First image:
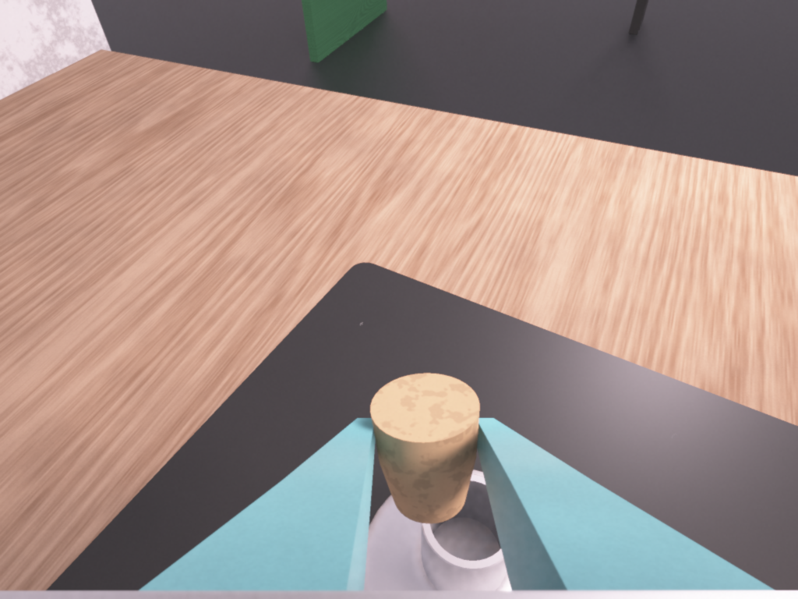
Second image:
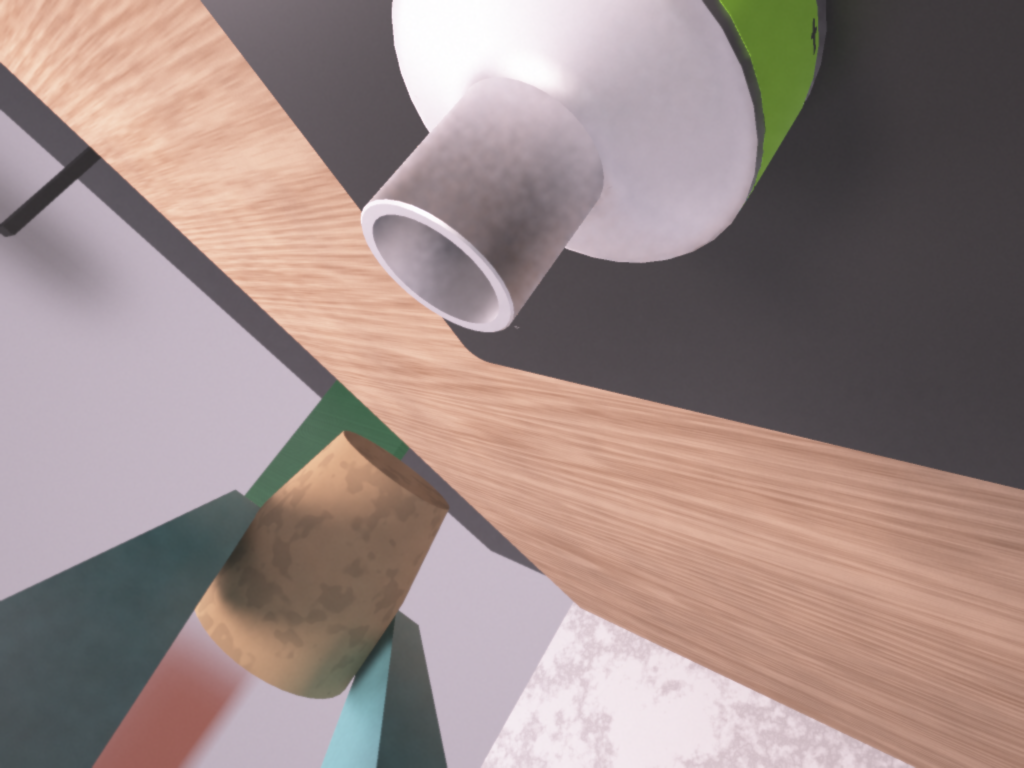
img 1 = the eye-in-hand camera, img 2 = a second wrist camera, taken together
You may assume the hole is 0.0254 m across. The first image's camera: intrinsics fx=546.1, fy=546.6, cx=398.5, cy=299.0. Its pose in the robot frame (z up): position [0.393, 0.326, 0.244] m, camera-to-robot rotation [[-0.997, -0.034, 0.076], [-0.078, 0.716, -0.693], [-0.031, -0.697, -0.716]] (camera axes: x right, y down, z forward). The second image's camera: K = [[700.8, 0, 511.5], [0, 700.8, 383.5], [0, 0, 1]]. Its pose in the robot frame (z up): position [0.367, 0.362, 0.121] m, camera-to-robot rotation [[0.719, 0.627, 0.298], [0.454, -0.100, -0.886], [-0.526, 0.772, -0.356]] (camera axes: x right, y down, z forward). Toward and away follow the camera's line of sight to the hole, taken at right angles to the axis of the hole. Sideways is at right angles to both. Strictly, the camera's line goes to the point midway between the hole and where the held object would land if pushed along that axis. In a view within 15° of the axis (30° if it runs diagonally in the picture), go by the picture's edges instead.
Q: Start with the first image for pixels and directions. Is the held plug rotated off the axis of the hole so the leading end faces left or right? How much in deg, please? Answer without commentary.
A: 5° right
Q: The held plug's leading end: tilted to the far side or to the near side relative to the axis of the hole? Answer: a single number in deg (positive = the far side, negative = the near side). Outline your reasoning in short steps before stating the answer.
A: If it were straight, the held plug would be seen about 25° from end-on
It's seen about 43° from end-on
Its back end leans 43 - 25 = 18° to the far side, so its leading end points to the near side
Final answer: -18
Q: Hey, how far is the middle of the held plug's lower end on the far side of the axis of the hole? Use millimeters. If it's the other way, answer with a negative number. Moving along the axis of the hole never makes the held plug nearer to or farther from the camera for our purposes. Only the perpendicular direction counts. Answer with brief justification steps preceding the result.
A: The first image: leading end at (429, 494), hole at (469, 518)
The second image: leading end at (397, 469), hole at (434, 272)
Let g be the gap along the axis, d the offset away from the first image's camera, and s the offset to the right in the first image
s ≈ -12.1 mm
In the first image it looks 3.8 mm out along the axis: 0.39 g + 0.92 d + 0.08 s = 3.8
In the second image it looks 26.2 mm out along the axis: 0.91 g + 0.41 d - 0.08 s = 26.2
Solving: g = 31.4 mm, d = -8.1 mm
Final answer: -8.1
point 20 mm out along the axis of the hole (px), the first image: (473, 490)
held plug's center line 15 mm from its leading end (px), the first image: (427, 451)
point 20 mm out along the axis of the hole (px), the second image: (363, 363)
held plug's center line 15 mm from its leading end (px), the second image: (335, 551)
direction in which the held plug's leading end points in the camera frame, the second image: [0.60, -0.80, 0.04]
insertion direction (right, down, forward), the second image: [0.53, -0.77, 0.36]
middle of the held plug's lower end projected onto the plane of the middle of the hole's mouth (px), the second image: (508, 314)
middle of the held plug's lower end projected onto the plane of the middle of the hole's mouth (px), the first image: (428, 538)
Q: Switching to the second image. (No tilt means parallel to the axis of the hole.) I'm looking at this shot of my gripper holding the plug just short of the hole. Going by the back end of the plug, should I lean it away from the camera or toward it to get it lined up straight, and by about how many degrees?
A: Toward the camera, 19°
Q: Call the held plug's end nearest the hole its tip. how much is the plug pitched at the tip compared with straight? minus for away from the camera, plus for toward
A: +19°
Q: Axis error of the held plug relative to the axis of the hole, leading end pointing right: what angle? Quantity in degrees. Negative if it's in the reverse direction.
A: 0
